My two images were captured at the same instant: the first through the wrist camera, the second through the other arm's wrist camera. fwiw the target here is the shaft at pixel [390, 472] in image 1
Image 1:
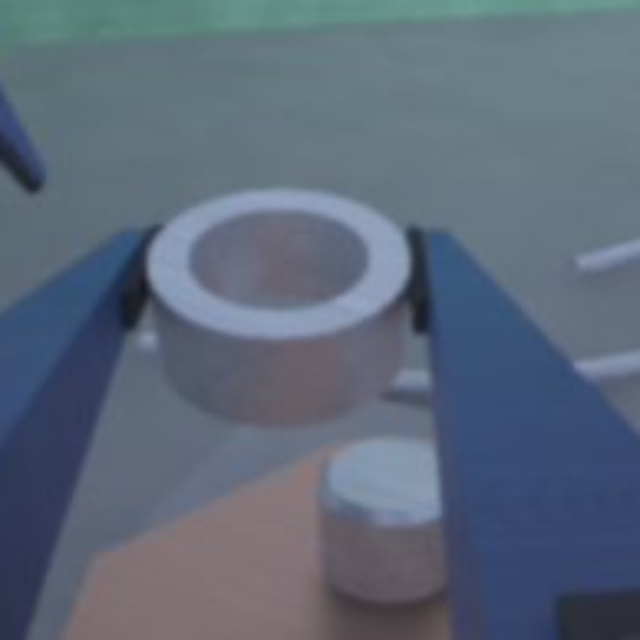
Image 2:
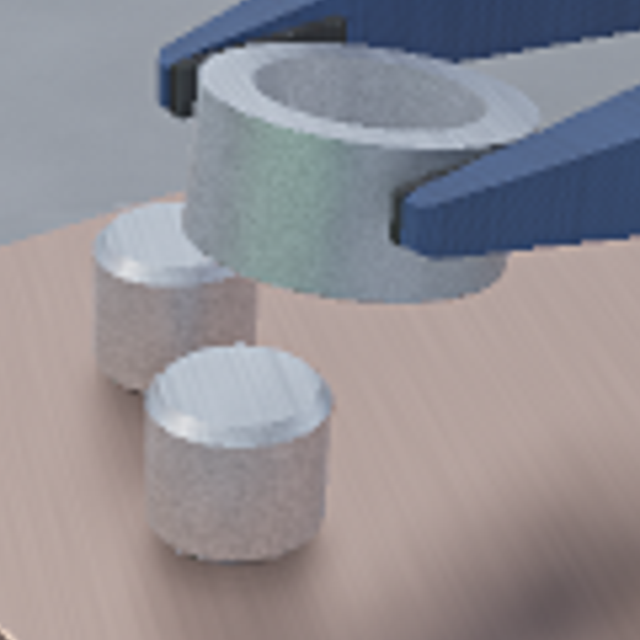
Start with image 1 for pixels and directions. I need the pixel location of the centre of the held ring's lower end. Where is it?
(281, 345)
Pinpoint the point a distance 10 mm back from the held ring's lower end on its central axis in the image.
(279, 295)
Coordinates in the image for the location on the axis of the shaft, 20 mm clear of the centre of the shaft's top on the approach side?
(391, 375)
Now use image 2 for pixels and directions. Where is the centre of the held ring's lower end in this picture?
(342, 242)
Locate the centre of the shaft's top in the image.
(239, 384)
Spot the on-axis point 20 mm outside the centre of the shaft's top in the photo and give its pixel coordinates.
(244, 243)
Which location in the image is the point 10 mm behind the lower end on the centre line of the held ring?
(357, 158)
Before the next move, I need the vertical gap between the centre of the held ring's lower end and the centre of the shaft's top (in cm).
2.7
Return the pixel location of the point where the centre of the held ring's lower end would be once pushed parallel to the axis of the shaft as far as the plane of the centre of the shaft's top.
(328, 436)
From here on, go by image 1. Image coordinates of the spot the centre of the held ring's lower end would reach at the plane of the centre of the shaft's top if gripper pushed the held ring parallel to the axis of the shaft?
(287, 476)
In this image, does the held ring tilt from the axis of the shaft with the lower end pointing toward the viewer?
no
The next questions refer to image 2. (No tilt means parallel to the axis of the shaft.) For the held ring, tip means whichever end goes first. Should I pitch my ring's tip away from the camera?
Yes.
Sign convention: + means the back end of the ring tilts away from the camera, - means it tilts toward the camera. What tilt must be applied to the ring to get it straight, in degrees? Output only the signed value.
-7.0
